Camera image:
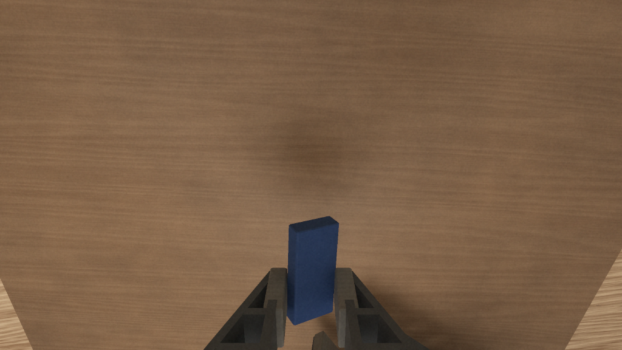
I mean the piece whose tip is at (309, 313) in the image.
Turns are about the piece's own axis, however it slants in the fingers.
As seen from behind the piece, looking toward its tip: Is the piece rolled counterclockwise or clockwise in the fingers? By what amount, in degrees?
counterclockwise, 30°
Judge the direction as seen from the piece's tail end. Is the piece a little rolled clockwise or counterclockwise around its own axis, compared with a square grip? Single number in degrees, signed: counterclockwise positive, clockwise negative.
+30
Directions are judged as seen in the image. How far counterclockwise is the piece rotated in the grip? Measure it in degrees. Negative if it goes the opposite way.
+30
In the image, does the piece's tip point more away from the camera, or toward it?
away
